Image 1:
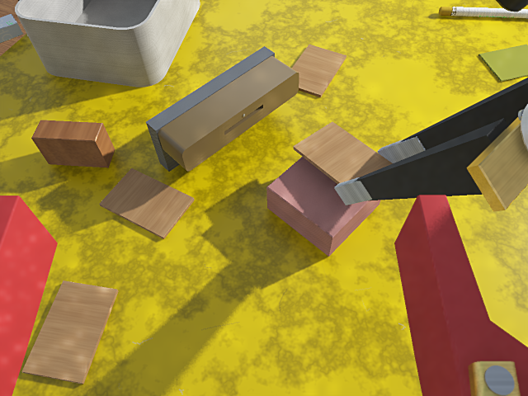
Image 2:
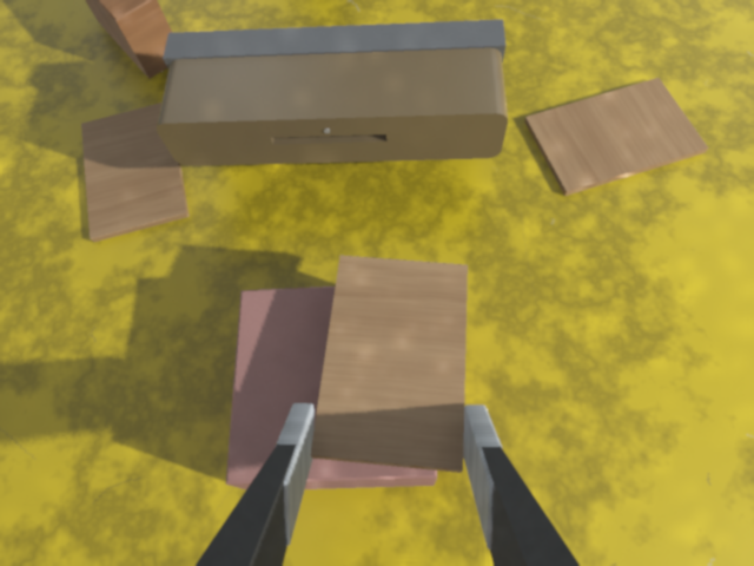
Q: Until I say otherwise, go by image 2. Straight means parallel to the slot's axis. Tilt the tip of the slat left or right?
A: Left
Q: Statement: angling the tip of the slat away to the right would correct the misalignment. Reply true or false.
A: false
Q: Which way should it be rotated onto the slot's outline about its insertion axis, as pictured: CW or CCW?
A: CCW
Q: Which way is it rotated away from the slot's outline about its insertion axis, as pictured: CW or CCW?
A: CW
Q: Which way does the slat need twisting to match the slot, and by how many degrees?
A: Counterclockwise, 2°
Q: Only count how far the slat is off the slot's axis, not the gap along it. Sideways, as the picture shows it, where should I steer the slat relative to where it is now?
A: Further left
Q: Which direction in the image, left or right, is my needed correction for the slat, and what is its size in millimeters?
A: Left, 24.6 mm
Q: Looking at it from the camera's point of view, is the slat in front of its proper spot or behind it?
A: front
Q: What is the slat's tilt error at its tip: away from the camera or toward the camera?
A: The tip is off by 5° away from the camera.
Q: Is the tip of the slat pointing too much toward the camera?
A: No
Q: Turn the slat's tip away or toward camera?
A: toward
